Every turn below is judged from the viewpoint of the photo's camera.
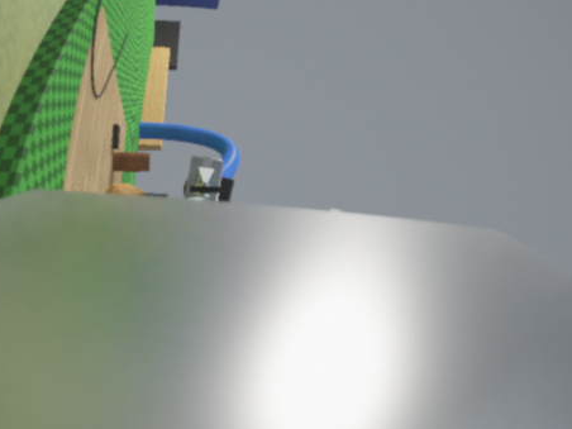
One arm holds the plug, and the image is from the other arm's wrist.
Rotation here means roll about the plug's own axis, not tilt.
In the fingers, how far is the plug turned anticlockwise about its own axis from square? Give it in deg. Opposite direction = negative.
+8
